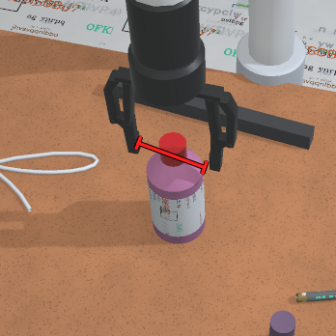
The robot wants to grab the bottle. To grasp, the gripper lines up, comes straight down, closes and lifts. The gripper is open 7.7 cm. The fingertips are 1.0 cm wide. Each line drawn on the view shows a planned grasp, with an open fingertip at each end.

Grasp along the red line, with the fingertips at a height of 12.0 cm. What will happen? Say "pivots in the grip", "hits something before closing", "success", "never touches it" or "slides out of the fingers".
success
